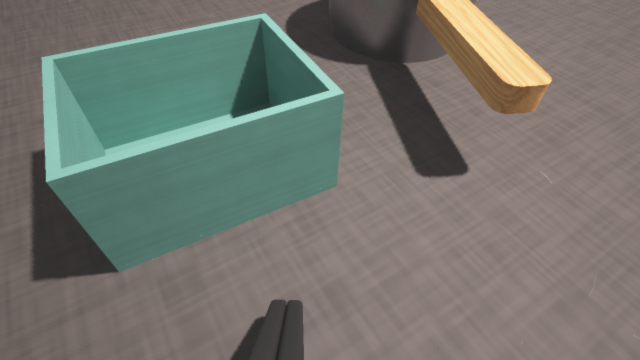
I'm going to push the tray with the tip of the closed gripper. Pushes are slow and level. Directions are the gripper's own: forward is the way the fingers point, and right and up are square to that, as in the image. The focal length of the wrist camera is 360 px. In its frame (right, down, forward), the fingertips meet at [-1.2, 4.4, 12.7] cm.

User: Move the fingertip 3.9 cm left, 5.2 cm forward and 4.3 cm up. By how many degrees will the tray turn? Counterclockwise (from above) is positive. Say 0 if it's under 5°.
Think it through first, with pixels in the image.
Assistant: The push goes from [286, 306] to [215, 166].
In the image, it goes mostly up.
The center of mass is at [203, 136]. Projected to the push's height, it's at [208, 153].
The push's line passes through the center of mass.
Pushing up, through the center of mass, slides it with almost no turn.
Answer: 0

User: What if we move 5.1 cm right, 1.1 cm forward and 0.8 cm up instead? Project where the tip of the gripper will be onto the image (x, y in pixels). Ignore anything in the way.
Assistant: [422, 275]
